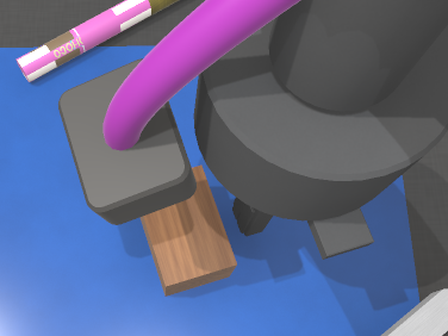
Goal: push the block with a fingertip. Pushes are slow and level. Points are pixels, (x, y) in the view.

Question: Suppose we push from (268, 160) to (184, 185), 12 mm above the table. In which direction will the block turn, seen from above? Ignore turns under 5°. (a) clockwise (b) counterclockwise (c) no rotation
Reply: b

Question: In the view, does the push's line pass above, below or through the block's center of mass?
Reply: Above it

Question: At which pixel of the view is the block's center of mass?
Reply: (182, 232)
